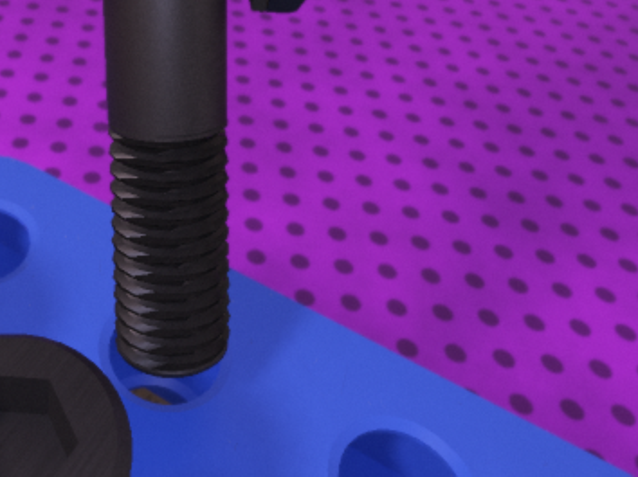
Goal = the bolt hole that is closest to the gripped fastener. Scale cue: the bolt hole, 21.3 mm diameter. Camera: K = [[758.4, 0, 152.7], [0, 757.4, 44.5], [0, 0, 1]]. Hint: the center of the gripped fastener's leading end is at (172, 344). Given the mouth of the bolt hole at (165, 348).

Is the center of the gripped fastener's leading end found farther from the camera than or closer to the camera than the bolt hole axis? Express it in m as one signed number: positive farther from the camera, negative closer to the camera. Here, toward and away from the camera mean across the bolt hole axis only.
-0.0060
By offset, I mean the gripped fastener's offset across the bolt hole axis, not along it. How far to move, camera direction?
6.0 mm away from the camera.
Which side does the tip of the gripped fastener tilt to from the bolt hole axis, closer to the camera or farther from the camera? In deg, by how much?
19° closer
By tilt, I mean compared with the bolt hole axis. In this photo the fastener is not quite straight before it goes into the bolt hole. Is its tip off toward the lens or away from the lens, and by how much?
Toward the lens, 19°
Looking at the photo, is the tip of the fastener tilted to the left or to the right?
To the right.
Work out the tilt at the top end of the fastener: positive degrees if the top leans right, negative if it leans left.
-10°
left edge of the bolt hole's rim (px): (110, 337)
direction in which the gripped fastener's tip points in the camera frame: [0.03, 0.97, 0.22]
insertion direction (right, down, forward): [-0.09, 0.84, 0.54]
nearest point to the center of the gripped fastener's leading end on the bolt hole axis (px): (171, 314)
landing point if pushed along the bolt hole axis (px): (166, 378)
